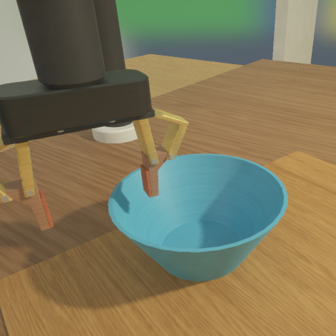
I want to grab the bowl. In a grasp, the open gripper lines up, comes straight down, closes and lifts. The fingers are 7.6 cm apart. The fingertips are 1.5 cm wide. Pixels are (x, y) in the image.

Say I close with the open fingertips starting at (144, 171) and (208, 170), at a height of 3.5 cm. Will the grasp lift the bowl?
No
